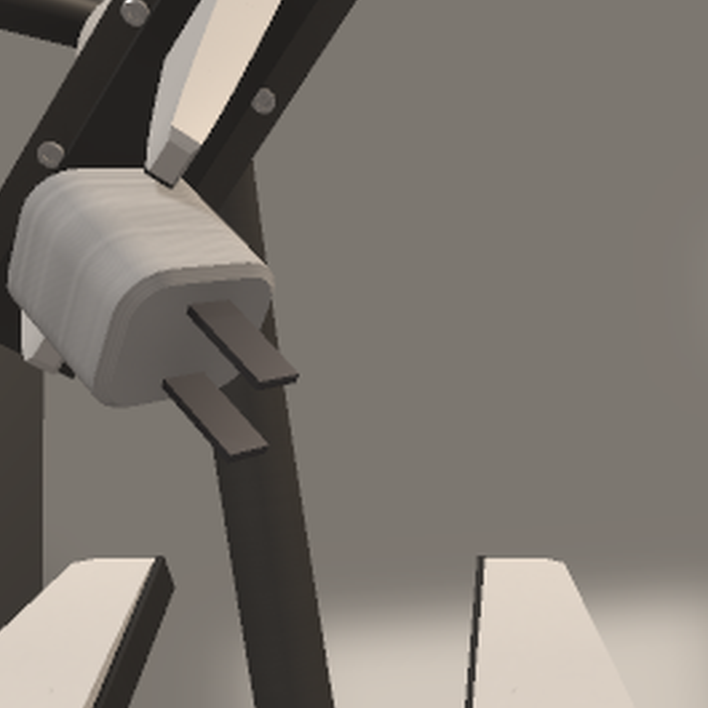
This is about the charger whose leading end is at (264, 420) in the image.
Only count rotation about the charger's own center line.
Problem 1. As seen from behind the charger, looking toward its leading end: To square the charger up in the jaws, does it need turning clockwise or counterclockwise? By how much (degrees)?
Counterclockwise, 18 degrees

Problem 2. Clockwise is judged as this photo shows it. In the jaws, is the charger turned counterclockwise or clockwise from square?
Counterclockwise

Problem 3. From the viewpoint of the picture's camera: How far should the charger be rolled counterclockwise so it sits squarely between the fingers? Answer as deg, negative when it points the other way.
-18
